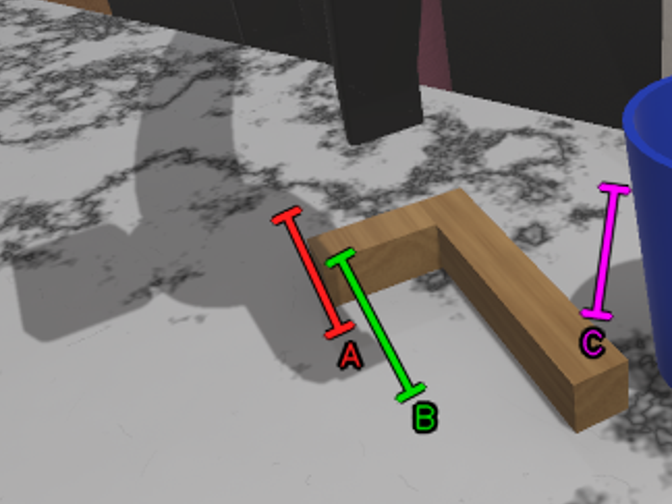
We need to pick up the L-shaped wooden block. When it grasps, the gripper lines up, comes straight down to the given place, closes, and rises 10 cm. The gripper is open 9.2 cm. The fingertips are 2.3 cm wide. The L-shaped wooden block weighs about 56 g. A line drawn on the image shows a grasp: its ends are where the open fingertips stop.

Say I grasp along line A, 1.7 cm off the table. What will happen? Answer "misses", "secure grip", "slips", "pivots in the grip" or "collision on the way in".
secure grip
